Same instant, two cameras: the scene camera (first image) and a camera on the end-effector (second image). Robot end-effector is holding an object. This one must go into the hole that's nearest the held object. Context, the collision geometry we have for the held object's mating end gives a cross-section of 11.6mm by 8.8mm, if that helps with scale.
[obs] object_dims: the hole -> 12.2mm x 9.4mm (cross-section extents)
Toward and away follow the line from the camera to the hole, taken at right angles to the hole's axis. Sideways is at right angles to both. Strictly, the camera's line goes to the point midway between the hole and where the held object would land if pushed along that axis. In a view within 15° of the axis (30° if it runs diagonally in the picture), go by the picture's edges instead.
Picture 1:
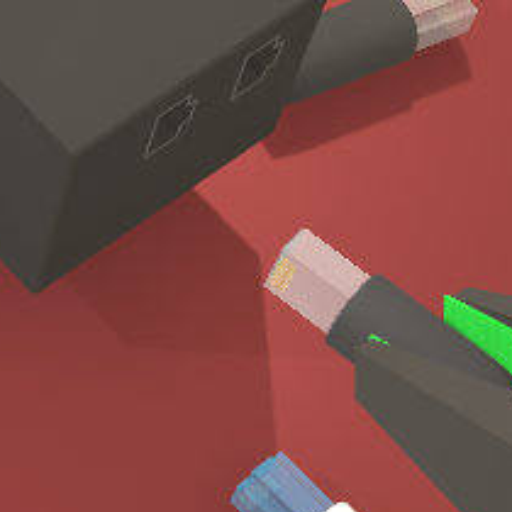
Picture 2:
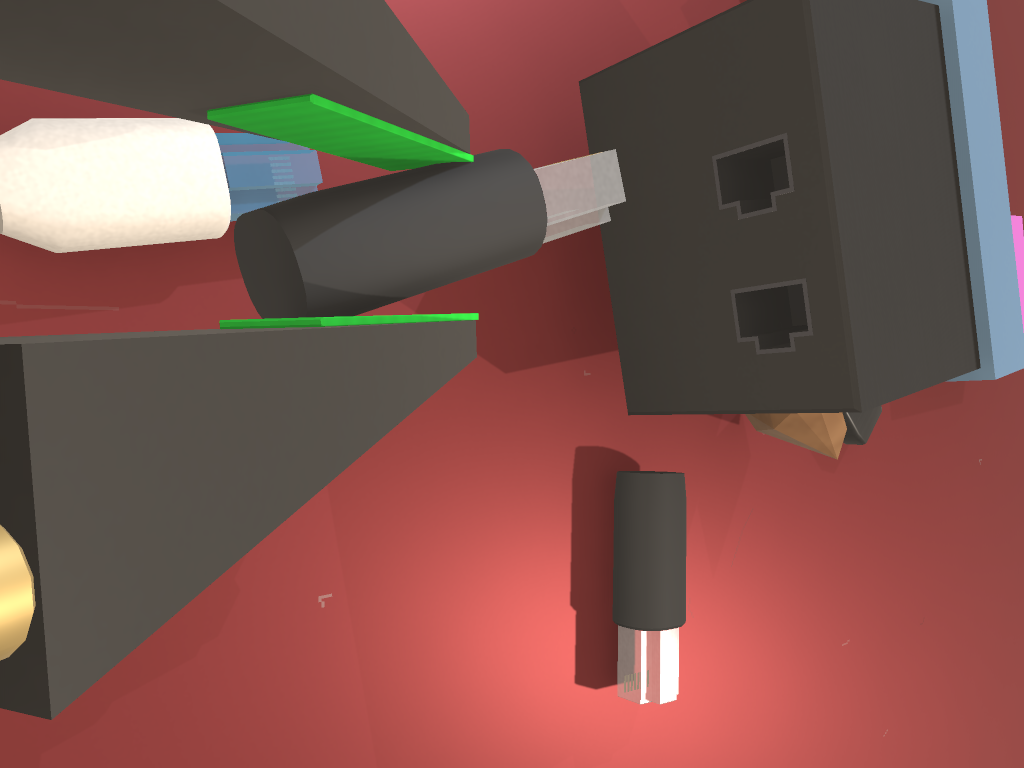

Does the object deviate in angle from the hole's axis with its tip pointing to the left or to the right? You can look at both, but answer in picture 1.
Left

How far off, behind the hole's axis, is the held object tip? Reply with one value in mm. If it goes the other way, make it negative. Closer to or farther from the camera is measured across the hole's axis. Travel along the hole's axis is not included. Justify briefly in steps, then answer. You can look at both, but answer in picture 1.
Picture 1: tip at (283,256), hole at (167,126)
Picture 2: tip at (590,181), hole at (751,173)
Let g be the gap along the axis, d the offset away from picture 1's camera, and s the offset to the right in picture 1
s ≈ -1.5 mm
In picture 1 it looks 31.2 mm out along the axis: 0.95 g + 0.32 d = 31.2
In picture 2 it looks 0.7 mm across the axis (down is positive): 0.7 d + 0.71 s = 0.7
Solving: g = 32.0 mm, d = 2.5 mm
Answer: 2.5

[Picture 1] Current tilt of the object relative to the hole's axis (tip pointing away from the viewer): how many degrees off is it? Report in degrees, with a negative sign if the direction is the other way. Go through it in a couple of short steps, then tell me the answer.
If it were straight, the object would be seen about 75° from end-on
It's seen about 81° from end-on
Its back end leans 81 - 75 = 6° away from the viewer, so its tip points toward the viewer
Answer: -6

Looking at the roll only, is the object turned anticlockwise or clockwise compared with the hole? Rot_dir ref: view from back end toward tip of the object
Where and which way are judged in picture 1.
Clockwise
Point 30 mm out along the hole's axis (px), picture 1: (279,239)
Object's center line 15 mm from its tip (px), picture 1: (350,306)
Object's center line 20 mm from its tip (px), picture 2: (474,214)
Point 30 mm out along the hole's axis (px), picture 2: (616,175)
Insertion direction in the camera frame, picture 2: [0.77, -0.17, 0.61]
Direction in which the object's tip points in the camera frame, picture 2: [0.74, -0.34, 0.58]
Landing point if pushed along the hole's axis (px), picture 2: (736,177)
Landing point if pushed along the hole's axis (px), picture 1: (164,135)

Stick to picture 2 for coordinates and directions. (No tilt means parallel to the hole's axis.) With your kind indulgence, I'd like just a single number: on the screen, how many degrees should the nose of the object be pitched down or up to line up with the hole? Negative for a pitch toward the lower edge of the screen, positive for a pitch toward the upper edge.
-10°
